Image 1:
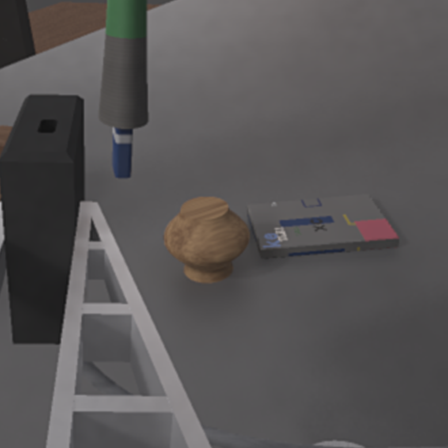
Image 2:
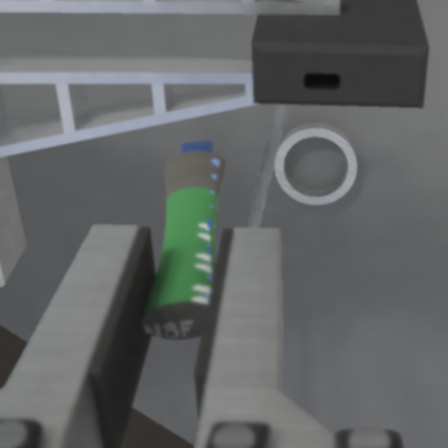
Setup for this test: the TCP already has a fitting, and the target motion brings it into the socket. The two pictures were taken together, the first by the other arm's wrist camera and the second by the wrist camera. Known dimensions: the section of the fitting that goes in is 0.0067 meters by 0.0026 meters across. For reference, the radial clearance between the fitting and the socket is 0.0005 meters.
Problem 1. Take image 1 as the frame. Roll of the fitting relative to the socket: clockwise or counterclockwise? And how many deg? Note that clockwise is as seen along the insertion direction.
counterclockwise, 5°
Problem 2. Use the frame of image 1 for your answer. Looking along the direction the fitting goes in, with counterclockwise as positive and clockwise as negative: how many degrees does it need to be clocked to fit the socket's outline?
-5°
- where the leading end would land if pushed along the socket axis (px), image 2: x=198, y=141
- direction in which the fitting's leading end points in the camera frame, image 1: [-0.03, 0.92, 0.38]
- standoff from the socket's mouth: 2.5 mm
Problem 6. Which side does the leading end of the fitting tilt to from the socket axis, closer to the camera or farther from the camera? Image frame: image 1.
closer
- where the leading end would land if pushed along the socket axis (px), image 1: x=121, y=185
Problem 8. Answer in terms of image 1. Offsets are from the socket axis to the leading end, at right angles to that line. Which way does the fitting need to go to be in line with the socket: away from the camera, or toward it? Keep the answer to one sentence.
It needs to go away from the camera.
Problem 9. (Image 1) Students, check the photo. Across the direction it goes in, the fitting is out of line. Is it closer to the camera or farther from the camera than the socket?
Closer
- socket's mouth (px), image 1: x=47, y=126
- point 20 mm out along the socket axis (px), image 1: x=43, y=24
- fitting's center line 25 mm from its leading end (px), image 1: x=126, y=9
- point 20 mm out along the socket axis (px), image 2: x=320, y=124
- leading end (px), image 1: x=121, y=171
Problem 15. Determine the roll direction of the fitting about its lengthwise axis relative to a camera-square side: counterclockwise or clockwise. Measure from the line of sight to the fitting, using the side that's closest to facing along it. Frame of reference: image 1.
counterclockwise
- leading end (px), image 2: x=197, y=146
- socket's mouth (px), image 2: x=322, y=81
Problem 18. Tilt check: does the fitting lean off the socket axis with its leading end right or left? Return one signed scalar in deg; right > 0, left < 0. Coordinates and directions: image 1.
-1
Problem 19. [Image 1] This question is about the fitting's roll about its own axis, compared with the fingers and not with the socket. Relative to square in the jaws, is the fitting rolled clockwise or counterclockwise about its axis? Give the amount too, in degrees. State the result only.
counterclockwise, 5°
